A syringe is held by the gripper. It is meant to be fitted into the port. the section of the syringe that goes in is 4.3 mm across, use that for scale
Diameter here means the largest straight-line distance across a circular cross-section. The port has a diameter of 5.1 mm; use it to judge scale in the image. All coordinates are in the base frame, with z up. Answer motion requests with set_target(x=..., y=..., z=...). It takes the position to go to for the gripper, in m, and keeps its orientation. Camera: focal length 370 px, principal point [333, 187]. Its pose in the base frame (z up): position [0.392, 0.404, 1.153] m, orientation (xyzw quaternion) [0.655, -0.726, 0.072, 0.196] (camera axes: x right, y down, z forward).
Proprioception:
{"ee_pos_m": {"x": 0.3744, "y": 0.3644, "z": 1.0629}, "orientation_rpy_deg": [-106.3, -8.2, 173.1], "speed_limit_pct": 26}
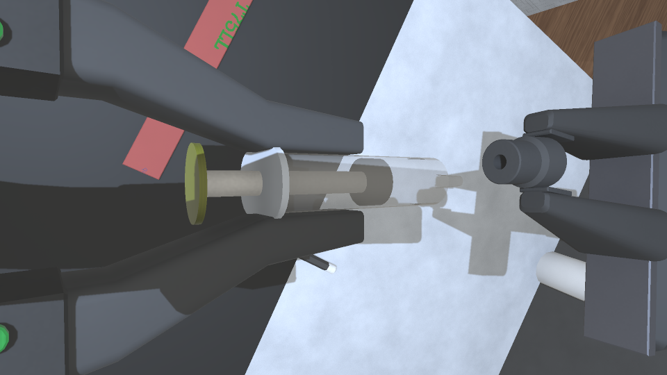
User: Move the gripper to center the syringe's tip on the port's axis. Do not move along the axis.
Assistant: set_target(x=0.3812, y=0.3631, z=1.0681)
